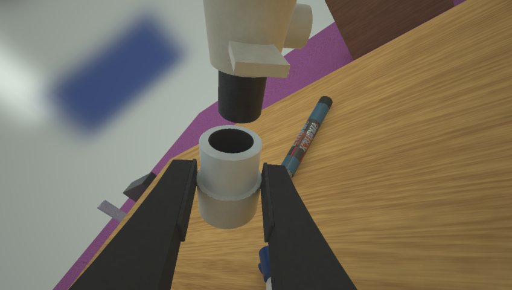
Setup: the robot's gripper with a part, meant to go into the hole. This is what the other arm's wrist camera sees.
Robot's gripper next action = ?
Tilt the part's tail end 7 deg away from the viewer, pivoting on its tip. Move the part 2 mm to the left. Then push it straight in.

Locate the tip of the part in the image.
(239, 111)

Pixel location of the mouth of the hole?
(231, 139)

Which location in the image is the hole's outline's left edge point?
(209, 138)

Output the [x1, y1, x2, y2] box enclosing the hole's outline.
[209, 129, 252, 152]

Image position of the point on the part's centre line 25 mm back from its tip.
(249, 2)

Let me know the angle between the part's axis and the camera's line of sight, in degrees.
58 deg

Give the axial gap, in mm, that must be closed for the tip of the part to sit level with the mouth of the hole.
9 mm

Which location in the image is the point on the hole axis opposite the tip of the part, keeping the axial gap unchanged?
(232, 111)

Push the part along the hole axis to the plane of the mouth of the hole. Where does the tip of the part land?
(237, 139)

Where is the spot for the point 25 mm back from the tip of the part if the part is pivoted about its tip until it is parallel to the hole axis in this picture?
(247, 1)
